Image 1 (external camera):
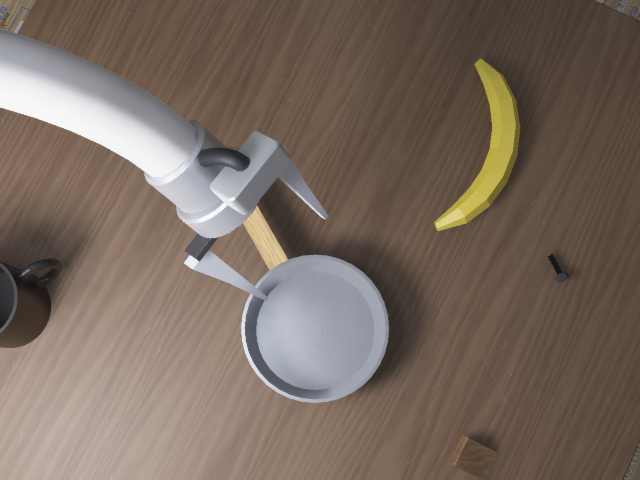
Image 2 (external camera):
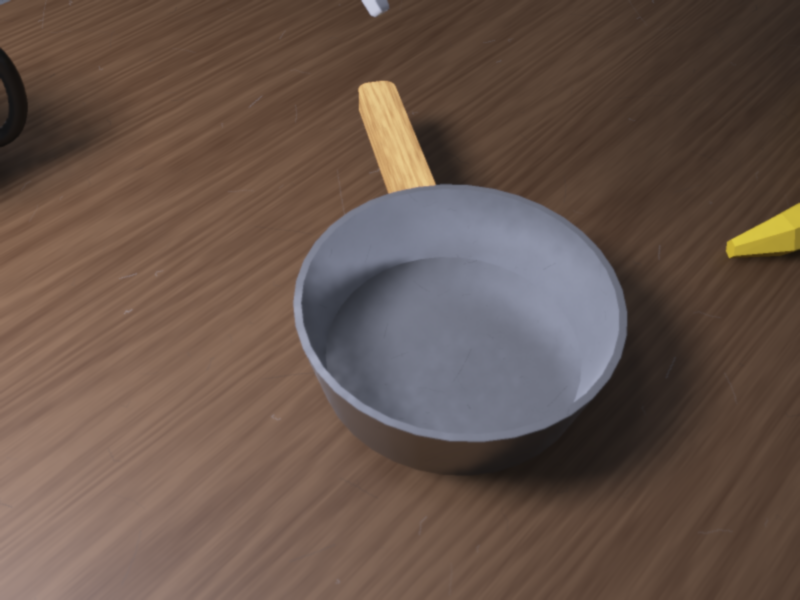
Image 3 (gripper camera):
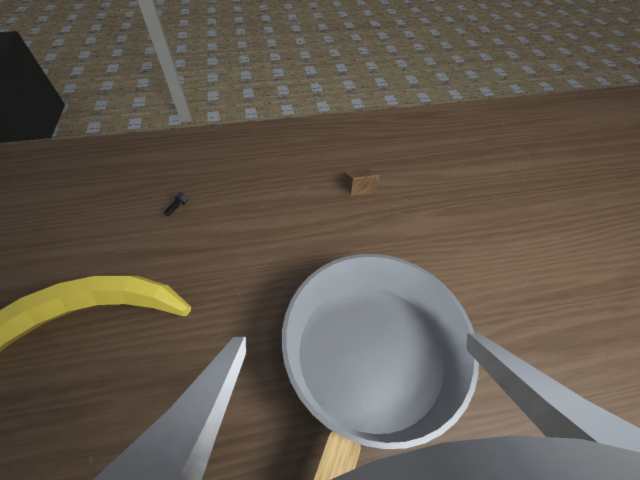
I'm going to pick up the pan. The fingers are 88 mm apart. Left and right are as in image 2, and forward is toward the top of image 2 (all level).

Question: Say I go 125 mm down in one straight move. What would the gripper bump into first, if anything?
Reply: Nothing
